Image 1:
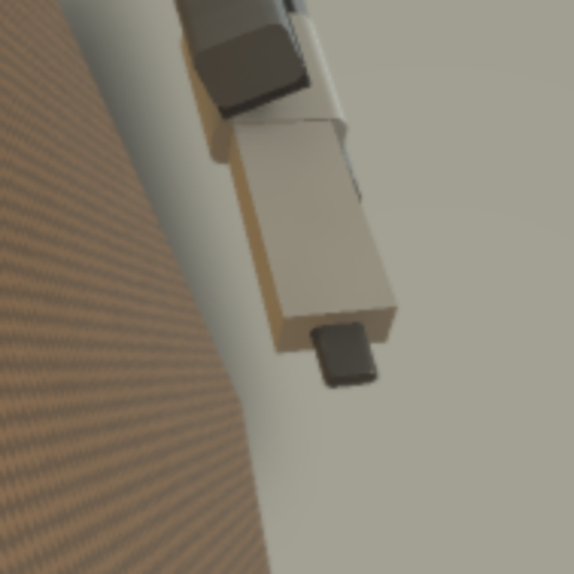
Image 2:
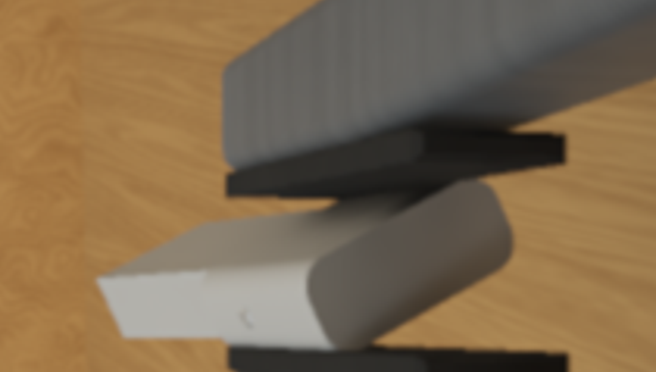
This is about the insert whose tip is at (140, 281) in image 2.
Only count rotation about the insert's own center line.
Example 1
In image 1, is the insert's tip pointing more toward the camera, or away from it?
toward
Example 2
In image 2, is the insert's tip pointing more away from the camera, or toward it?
away
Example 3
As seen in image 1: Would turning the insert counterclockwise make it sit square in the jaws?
yes
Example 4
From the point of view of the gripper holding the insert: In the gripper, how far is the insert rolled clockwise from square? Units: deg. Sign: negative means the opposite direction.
-26
